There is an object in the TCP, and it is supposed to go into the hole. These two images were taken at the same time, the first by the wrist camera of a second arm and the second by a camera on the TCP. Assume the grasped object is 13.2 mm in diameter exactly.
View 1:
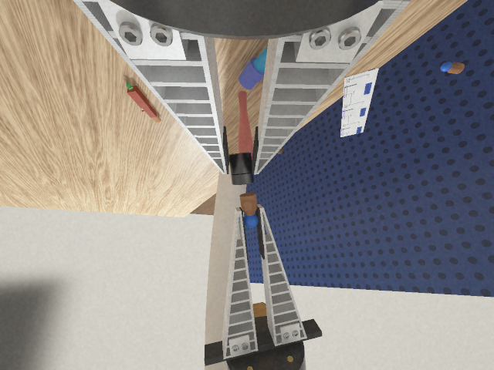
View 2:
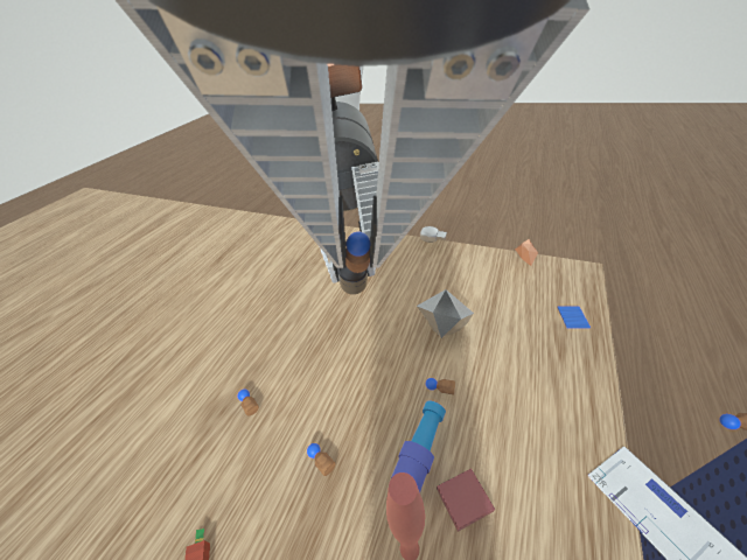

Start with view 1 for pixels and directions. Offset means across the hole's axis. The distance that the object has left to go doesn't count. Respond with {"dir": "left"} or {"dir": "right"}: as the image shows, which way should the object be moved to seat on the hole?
{"dir": "left"}

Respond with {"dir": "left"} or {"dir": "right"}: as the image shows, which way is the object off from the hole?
{"dir": "right"}

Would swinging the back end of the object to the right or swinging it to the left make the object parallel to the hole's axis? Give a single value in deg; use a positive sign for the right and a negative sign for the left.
-0.8

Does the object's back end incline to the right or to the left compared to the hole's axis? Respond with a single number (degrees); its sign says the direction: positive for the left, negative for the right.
-0.8

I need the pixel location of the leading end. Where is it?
[247, 194]

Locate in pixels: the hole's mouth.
[243, 183]

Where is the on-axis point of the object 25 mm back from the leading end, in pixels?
[251, 223]

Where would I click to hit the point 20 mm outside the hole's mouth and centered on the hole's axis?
[245, 207]

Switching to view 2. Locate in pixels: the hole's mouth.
[352, 267]

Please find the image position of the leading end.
[357, 261]

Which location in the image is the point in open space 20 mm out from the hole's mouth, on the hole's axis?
[352, 253]

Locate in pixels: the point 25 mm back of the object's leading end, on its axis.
[358, 241]

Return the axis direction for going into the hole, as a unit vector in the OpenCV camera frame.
[-0.03, 0.34, 0.94]

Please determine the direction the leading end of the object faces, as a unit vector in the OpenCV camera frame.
[-0.05, 0.34, 0.94]

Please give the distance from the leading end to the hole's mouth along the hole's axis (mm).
9.6 mm

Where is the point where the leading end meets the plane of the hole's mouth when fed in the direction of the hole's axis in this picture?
[357, 268]

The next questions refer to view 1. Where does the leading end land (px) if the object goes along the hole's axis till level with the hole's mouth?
[246, 182]
